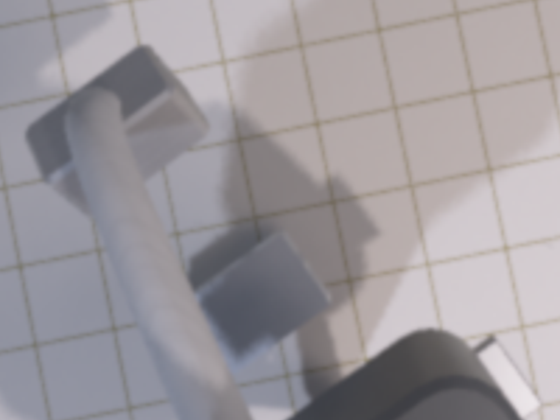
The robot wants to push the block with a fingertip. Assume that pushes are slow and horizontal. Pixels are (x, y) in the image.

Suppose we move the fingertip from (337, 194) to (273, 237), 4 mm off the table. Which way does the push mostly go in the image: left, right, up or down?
left

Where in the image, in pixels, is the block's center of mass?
(255, 301)

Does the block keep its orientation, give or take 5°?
No.
